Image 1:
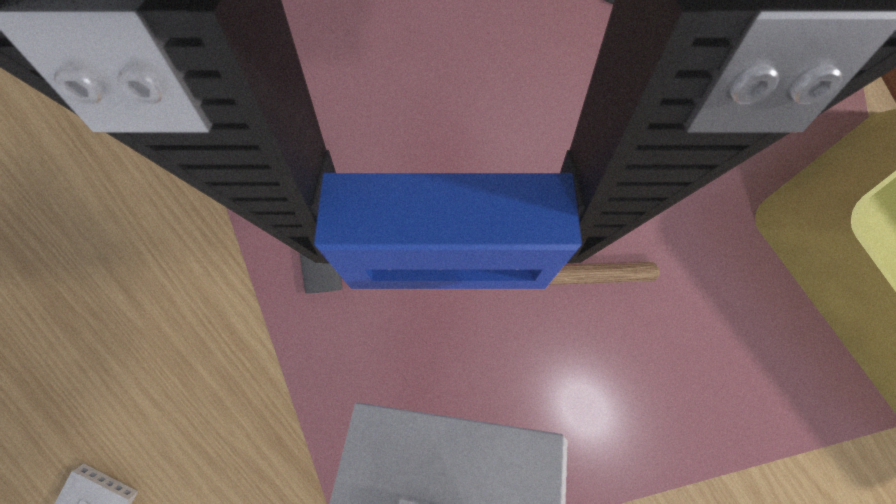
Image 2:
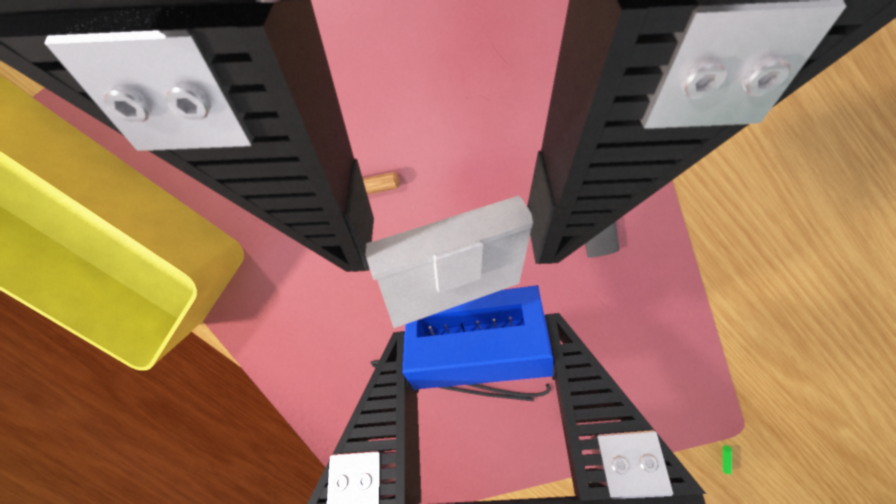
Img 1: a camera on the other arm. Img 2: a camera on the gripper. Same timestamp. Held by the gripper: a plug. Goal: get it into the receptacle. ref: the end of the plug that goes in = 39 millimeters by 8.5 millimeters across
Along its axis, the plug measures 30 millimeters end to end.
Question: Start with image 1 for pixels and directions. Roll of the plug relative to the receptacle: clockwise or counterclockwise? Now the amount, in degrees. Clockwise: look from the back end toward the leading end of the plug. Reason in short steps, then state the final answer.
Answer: Across its leading end, its midline runs from [365, 405] to [565, 436]
Matched to the receptacle, that would run from [354, 400] to [562, 438]
So it's rolled about 19° counterclockwise
=> counterclockwise, 19°

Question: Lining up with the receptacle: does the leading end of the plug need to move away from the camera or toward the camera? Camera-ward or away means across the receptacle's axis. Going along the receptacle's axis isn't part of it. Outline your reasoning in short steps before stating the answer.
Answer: Image 1: leading end at [456, 419], receptacle at [453, 275]
Image 2: leading end at [453, 293], receptacle at [468, 320]
Let g be the gap along the axis, d the offset away from image 1's camera, and s the offset to the right in image 1
s ≈ 0.4 mm
In image 1 it looks 26.6 mm out along the axis: 0.95 g + 0.31 d = 26.6
In image 2 it looks 8.9 mm out along the axis: 0.51 g + 0.84 d + 0.17 s = 8.9
Solving: g = 30.6 mm, d = -8.1 mm
=> away

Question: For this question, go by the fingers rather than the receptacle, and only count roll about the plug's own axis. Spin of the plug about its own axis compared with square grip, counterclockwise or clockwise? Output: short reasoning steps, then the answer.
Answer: Across its leading end, its midline runs from [365, 405] to [565, 436]
Square in the fingers, that would run from [354, 400] to [562, 438]
So it's rolled about 19° counterclockwise
=> counterclockwise

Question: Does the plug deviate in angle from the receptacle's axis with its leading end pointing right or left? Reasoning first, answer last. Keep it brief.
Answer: Leading end at [456, 419]
10 mm back along its center line: [447, 480]
If it were straight, that would be at [456, 480]
The difference has a component of 9.3 px left
At about 5.7 px/mm, that's 9.3 / 5.7 = 1.6 mm
Its back end leans asin(1.6 / 10) = 9° that way, so its leading end points right
=> right

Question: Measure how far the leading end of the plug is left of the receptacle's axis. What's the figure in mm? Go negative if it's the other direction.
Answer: -0.4

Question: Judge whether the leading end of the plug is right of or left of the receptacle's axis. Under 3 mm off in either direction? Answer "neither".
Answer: neither

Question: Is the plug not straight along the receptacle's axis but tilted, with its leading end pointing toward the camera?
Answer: no

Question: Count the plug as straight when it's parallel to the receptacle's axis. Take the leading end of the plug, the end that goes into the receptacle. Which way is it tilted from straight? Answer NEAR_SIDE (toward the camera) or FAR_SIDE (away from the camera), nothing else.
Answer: FAR_SIDE
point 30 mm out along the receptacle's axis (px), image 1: [454, 415]
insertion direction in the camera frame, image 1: [0.00, -0.93, 0.36]
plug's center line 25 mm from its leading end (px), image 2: [450, 244]
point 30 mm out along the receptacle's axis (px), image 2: [453, 272]
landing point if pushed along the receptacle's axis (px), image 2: [469, 341]
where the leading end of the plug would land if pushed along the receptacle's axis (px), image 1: [455, 263]

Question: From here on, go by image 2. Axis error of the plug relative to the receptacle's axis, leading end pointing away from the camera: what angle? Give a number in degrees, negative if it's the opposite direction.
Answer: 7

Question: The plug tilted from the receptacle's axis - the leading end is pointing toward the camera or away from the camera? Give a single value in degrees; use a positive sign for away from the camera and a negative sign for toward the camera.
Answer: 7
